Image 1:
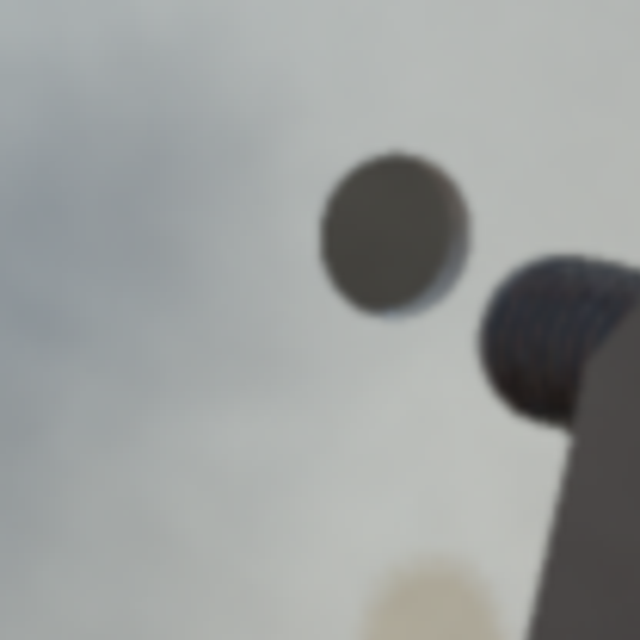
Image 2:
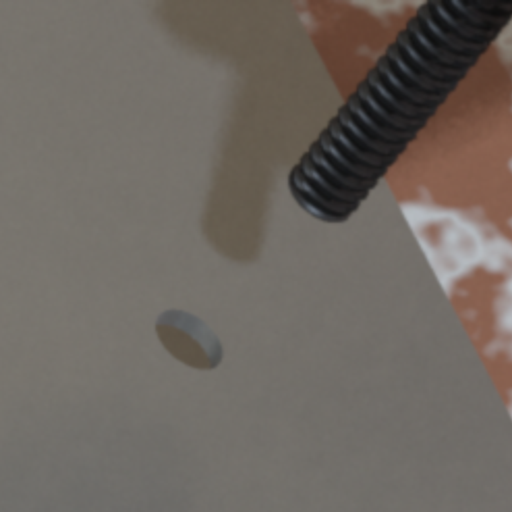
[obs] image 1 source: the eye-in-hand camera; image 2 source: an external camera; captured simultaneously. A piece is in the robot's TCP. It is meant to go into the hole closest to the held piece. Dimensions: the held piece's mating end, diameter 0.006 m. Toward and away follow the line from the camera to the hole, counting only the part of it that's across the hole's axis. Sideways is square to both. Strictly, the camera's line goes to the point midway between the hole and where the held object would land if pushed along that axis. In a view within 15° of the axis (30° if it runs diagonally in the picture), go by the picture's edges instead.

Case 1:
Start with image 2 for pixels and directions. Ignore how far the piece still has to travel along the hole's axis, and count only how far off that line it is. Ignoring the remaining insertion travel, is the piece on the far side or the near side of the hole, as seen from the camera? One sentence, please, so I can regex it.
It is on the far side.

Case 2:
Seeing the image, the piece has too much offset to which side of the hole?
The right

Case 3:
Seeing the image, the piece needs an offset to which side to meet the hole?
The left

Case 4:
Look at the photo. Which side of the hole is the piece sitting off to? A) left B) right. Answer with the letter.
B
